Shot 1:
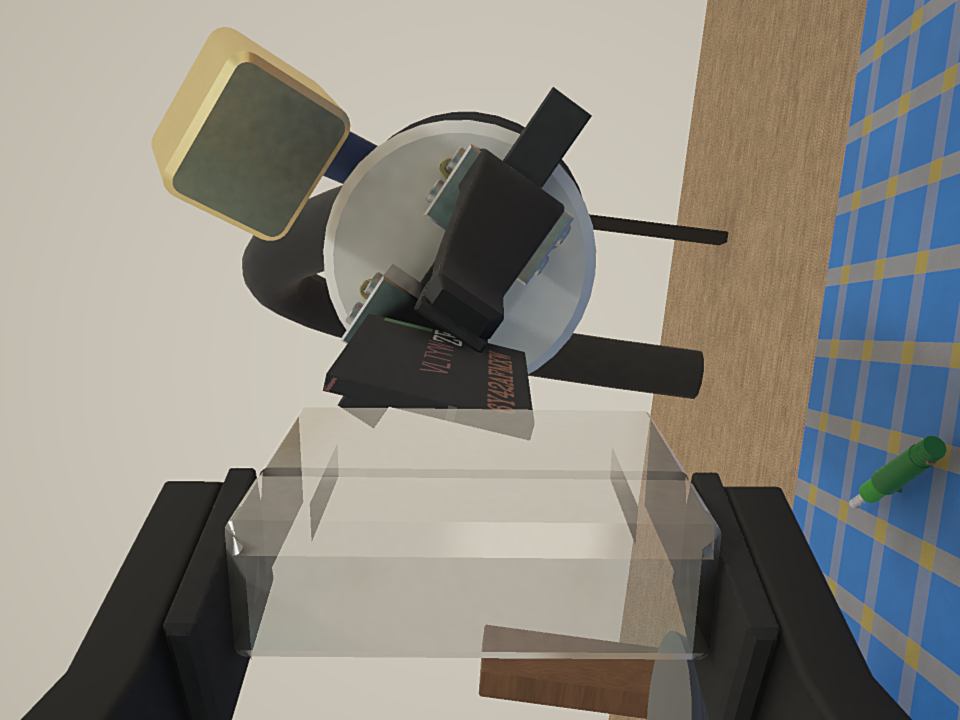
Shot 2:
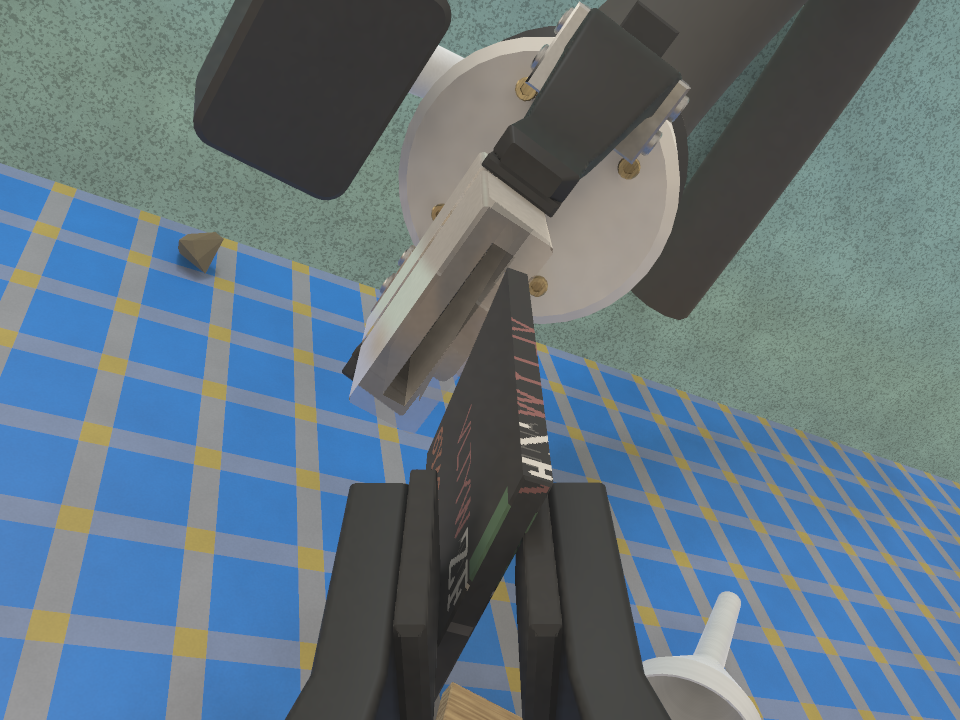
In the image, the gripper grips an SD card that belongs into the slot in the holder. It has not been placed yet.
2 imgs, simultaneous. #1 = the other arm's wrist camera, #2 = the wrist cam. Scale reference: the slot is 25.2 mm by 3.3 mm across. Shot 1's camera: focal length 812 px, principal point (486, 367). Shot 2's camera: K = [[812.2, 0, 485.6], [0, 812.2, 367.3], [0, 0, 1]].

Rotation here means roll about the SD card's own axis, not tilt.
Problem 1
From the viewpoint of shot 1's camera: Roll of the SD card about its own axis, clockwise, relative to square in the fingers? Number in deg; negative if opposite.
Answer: -21
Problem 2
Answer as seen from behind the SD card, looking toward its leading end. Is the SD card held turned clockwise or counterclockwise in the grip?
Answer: Clockwise
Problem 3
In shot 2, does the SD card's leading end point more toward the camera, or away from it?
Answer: Away
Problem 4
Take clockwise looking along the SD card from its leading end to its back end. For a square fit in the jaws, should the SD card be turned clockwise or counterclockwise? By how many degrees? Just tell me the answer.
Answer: Clockwise, 21°
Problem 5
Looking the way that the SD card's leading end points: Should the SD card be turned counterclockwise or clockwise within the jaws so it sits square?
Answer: Counterclockwise
